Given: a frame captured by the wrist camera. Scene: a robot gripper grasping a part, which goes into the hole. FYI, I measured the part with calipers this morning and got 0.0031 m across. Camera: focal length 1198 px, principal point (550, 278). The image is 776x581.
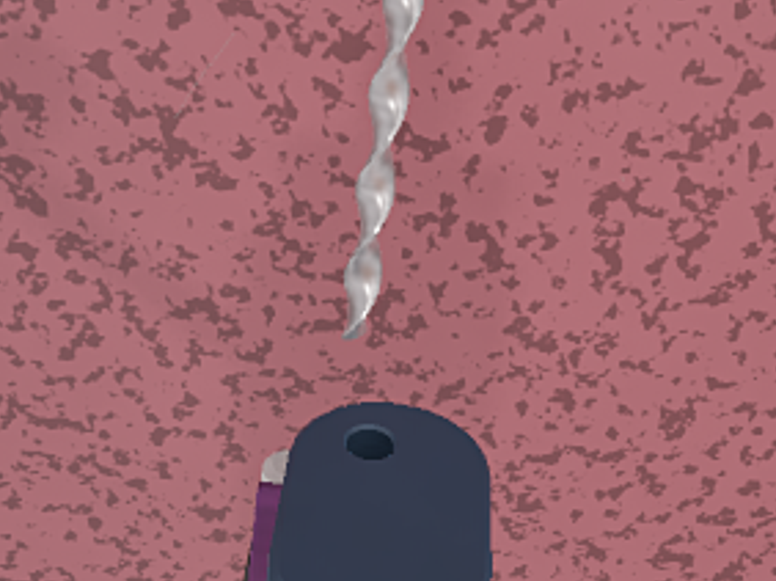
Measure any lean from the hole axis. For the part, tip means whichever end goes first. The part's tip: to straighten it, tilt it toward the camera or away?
Away, by 6°.

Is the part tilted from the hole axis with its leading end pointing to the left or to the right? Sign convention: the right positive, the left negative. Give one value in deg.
0
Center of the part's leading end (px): (354, 333)
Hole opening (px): (370, 441)
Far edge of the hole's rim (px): (372, 426)
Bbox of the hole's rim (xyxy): [347, 426, 393, 457]
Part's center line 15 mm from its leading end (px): (378, 164)
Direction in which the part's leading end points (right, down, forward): [-0.20, 0.88, 0.44]
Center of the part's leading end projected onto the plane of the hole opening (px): (340, 432)
